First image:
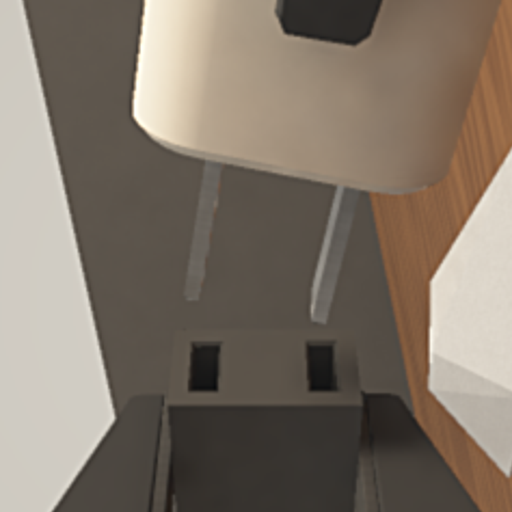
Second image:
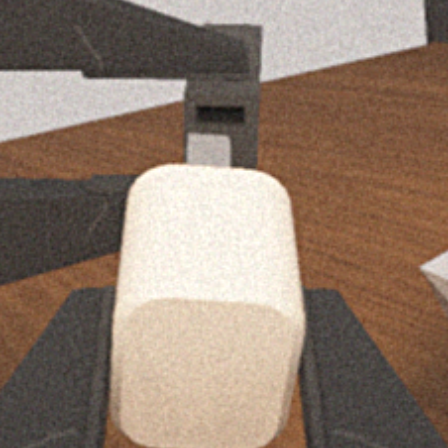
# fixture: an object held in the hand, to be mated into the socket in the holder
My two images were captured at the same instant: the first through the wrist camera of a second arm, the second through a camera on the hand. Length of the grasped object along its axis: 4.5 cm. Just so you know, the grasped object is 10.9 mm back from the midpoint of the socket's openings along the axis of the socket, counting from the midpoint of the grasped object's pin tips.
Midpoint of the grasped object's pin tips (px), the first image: (256, 296)
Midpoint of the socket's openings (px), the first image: (264, 365)
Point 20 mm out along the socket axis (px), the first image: (263, 210)
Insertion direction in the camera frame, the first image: [0.01, 0.79, 0.61]
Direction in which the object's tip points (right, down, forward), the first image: [-0.17, 0.82, 0.55]
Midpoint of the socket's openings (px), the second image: (219, 152)
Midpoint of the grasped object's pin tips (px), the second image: (204, 172)
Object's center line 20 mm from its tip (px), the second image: (204, 250)
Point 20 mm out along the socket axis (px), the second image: (212, 201)
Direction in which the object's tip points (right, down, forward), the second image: [0.00, -0.57, 0.82]
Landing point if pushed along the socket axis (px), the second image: (209, 147)
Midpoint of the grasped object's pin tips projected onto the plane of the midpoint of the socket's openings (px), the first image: (257, 376)

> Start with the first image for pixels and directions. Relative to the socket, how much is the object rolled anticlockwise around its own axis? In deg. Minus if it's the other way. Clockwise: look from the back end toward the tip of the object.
-5

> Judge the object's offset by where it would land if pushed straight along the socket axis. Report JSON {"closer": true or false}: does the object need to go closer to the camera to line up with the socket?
{"closer": false}

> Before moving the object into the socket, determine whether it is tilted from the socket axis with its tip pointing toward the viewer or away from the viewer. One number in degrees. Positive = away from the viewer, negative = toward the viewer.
-4

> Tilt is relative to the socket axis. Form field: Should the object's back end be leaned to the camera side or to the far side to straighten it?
The back end should be leaned 4° to the camera side.

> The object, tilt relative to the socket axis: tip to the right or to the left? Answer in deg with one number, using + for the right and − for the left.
-10

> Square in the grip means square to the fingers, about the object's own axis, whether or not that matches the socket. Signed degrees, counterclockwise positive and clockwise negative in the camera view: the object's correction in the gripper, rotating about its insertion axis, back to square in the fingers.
5°

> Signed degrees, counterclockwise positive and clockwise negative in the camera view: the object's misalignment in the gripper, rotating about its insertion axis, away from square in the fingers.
-5°

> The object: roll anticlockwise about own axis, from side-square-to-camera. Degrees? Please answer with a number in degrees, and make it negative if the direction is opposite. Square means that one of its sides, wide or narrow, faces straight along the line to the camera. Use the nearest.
+2

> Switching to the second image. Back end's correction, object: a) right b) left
b

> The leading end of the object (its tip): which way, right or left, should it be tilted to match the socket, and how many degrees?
Right, 5°
